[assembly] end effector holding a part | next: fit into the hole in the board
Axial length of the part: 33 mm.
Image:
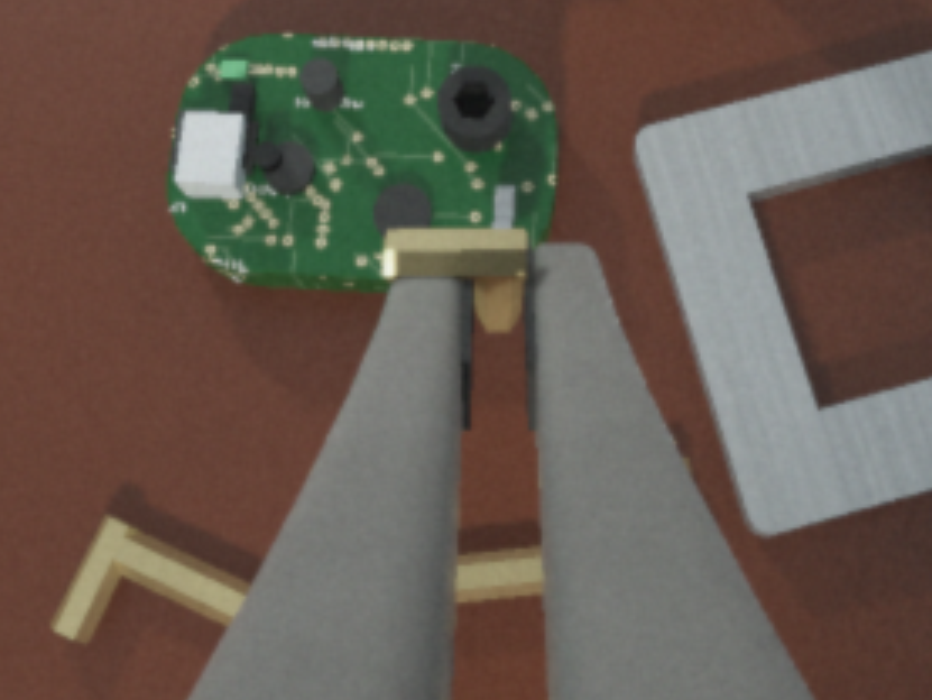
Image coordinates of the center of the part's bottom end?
(498, 311)

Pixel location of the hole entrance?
(474, 100)

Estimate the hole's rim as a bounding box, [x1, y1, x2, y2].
[453, 81, 494, 119]

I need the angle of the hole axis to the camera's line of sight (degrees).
18.3

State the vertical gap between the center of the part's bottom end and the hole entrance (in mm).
7.6

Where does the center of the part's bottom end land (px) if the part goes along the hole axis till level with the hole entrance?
(500, 324)

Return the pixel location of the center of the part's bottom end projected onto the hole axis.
(471, 80)

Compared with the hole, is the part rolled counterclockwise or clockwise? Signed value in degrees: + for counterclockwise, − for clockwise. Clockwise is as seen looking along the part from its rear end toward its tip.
3.7

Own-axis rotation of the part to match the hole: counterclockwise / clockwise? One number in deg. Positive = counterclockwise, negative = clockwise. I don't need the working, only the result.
-3.7

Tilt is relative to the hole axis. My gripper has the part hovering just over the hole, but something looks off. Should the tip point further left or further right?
Further right.

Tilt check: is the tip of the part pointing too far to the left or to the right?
left

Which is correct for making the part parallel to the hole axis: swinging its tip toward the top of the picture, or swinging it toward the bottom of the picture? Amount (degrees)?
1.0 deg down

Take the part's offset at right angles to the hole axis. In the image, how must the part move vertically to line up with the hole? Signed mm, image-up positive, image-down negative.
+27.5 mm

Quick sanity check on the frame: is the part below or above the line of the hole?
Below

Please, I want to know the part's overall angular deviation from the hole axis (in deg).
2.2
